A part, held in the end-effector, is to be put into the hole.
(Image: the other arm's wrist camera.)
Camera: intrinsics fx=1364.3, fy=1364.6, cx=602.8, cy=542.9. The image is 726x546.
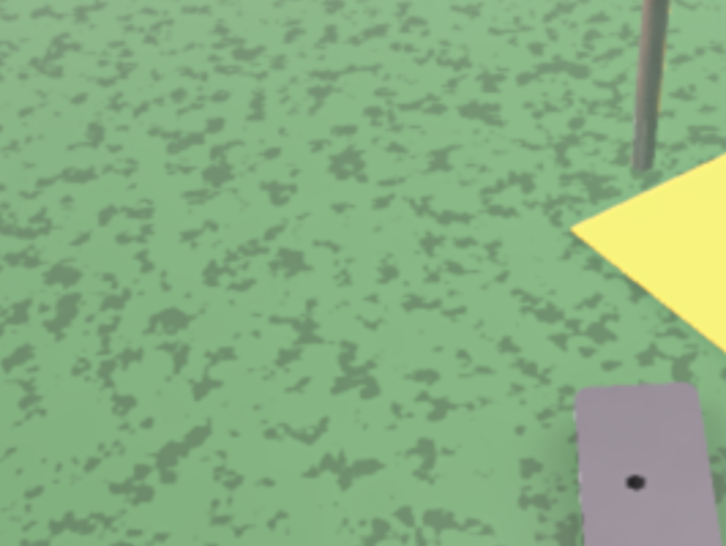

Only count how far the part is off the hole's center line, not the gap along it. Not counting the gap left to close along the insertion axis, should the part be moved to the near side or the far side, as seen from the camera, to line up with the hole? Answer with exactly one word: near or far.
far
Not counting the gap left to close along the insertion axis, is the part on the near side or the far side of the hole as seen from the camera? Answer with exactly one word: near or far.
near
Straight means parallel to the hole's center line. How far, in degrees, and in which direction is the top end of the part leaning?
4° to the right
